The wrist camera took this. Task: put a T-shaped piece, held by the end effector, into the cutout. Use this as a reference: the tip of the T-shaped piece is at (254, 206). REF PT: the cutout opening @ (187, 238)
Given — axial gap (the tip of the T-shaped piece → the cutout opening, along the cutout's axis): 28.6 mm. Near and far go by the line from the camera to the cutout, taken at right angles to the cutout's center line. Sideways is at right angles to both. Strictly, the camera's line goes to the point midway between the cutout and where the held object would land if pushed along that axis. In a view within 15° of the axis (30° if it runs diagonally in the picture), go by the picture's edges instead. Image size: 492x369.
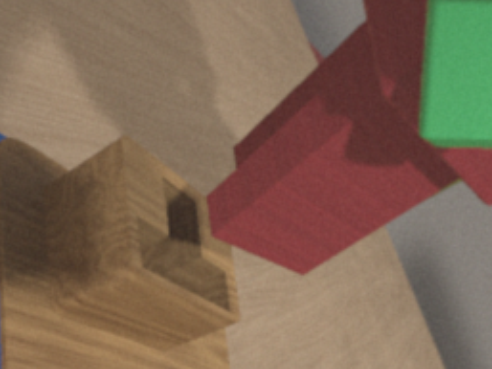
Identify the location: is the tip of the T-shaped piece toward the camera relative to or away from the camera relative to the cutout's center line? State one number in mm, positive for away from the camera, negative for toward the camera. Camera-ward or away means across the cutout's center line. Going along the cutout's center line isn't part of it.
-7.2
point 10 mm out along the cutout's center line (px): (213, 225)

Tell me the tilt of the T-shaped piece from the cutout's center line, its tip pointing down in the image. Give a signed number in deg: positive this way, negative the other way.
9

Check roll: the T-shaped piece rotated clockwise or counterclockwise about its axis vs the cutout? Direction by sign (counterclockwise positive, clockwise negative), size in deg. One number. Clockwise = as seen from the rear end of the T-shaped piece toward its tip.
1
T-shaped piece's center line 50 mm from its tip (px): (403, 85)
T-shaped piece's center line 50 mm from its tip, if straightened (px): (425, 120)

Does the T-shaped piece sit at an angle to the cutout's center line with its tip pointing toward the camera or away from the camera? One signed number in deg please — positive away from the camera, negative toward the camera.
11

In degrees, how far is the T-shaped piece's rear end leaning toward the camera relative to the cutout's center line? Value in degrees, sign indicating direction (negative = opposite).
11
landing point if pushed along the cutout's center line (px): (176, 245)
